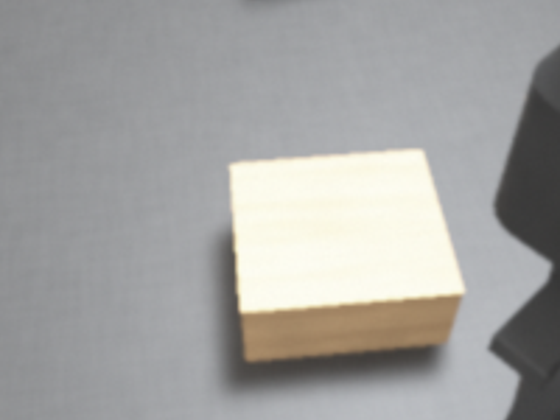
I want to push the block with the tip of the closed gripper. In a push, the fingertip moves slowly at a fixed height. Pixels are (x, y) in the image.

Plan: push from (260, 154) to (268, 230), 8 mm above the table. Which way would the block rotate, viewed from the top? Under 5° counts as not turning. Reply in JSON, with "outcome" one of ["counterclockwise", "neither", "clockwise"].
{"outcome": "counterclockwise"}
